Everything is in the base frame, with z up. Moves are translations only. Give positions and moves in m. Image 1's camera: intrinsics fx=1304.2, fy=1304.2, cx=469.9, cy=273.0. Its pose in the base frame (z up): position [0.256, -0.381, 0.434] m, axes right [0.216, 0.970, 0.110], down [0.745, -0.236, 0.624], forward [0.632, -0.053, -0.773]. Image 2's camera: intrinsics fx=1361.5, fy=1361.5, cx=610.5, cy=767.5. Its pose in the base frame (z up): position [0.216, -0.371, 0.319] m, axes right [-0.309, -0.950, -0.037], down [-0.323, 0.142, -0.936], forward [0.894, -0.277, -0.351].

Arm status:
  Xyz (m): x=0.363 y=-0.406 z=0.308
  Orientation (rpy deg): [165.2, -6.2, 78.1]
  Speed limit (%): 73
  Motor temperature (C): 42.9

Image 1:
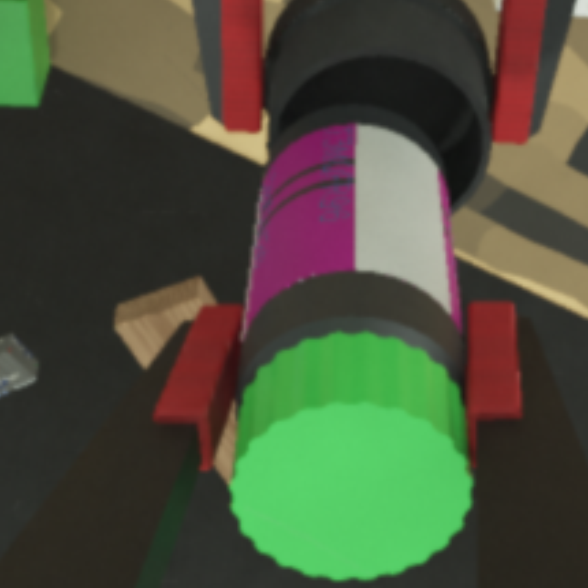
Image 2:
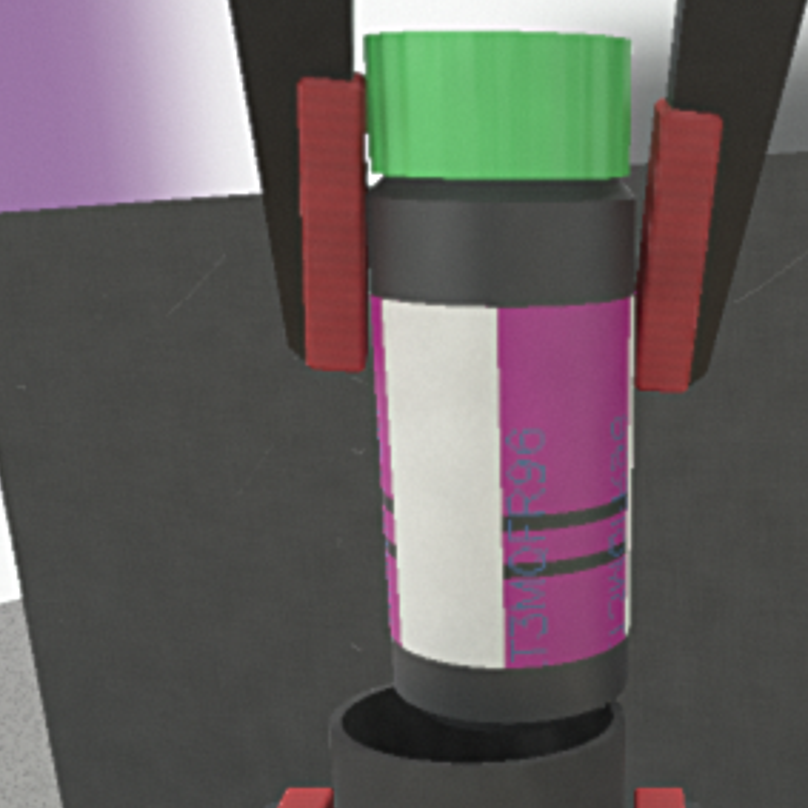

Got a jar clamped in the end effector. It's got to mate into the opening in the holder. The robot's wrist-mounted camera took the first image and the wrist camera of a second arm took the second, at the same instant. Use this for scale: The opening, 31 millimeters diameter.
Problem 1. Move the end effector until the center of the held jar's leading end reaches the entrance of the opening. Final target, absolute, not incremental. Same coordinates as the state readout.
x=0.359 y=-0.401 z=0.307
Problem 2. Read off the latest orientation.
[165.2, -6.2, 78.1]
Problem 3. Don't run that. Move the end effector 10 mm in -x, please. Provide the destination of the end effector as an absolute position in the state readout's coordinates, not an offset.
x=0.353 y=-0.406 z=0.308
